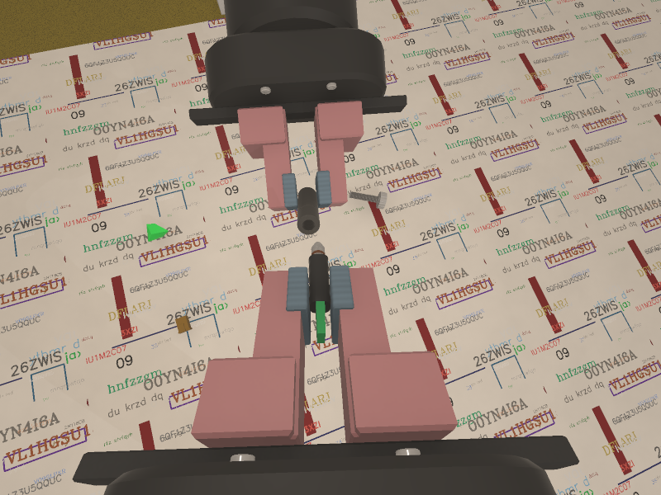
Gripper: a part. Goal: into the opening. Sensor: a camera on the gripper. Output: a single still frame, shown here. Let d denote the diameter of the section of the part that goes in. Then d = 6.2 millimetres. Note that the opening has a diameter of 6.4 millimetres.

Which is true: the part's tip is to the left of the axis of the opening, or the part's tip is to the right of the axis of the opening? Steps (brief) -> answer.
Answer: Leading end at (317, 244), opening at (308, 225)
Gap along the axis ≈ 19.5 mm
Pushed straight in, it lands at (316, 224)
Its miss has a component of 7.5 px right
Scale that way ≈ 1.9 px/mm
Offset = 7.5 / 1.9 = 3.9 mm
Final answer: Right

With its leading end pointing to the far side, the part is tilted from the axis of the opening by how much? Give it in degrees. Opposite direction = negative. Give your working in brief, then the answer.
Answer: If it were straight, the part would be seen about 33° from end-on
It's seen about 45° from end-on
Its rear end leans 45 - 33 = 12° to the far side, so its leading end points to the near side
Final answer: -12

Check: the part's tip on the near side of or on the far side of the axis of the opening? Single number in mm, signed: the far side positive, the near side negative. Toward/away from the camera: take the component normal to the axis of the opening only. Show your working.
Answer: Leading end at (317, 244), opening at (308, 225)
Gap along the axis ≈ 19.5 mm
Pushed straight in, it lands at (316, 224)
Its miss has a component of 0.8 px to the near side
Scale that way ≈ 1.66 px/mm
Offset = 0.8 / 1.66 = 0.5 mm
Final answer: -0.5

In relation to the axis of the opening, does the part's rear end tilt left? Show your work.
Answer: Leading end at (317, 244)
30 mm back along its center line: (319, 297)
If it were straight, that would be at (321, 286)
The difference has a component of 2.4 px left
At about 2.59 px/mm, that's 2.4 / 2.59 = 0.9 mm
Its rear end leans asin(0.9 / 30) = 2° that way, so its leading end points right
Final answer: Yes
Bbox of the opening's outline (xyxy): [302, 220, 314, 230]
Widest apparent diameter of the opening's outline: 12 px
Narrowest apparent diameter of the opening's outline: 11 px
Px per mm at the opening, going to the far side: 1.7
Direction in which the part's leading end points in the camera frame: [-0.02, -0.71, 0.71]
